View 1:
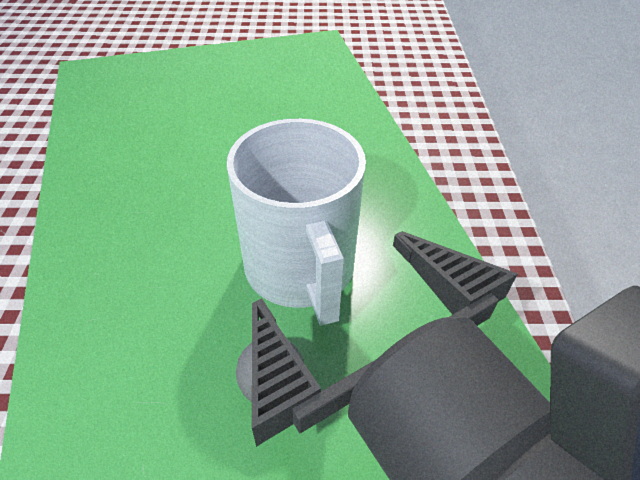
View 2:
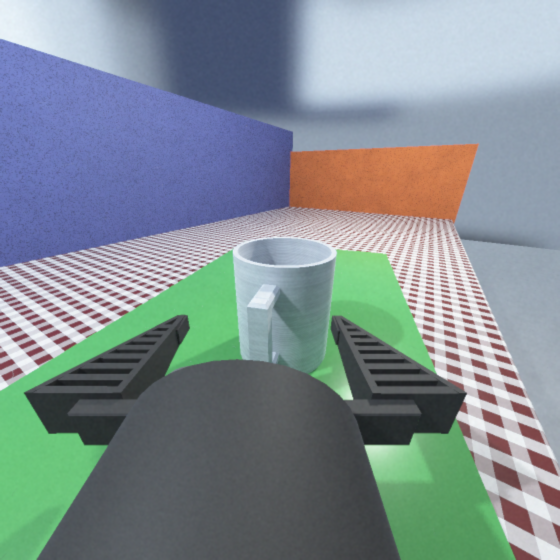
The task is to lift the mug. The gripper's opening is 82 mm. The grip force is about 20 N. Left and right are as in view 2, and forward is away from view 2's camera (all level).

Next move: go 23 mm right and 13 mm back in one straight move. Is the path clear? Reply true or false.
true
